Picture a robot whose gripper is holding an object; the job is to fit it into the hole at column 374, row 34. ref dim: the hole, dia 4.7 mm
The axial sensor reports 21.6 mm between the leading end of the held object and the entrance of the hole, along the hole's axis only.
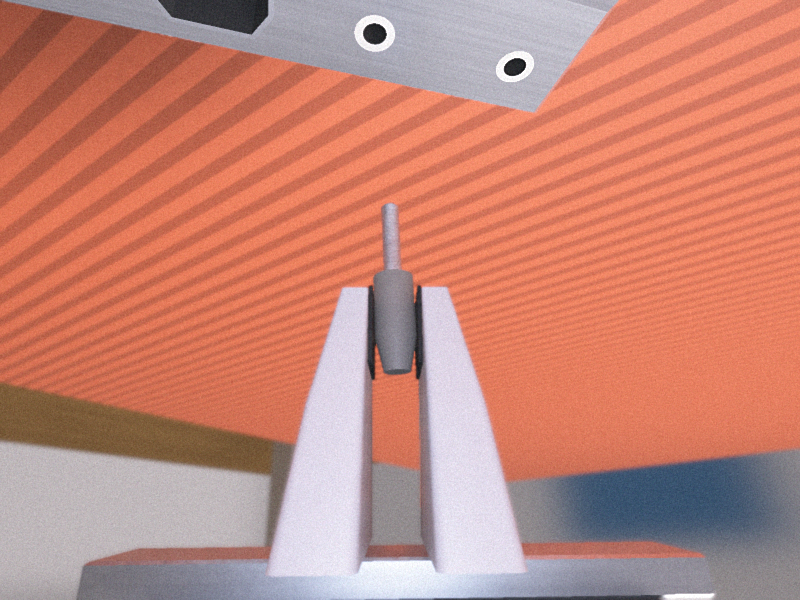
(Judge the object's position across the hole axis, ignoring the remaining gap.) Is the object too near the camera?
No

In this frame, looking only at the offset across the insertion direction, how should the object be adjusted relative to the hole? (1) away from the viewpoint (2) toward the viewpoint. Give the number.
2

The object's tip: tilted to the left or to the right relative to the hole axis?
left

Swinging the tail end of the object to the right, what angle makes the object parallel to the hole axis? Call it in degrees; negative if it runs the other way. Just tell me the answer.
-2
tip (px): (389, 206)
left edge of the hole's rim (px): (362, 33)
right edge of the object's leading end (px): (395, 205)
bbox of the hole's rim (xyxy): [362, 23, 386, 44]
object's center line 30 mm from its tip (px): (395, 330)
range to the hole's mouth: 10.3 cm
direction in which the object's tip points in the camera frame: [-0.05, -0.93, 0.36]
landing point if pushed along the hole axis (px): (389, 131)
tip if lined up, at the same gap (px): (373, 122)
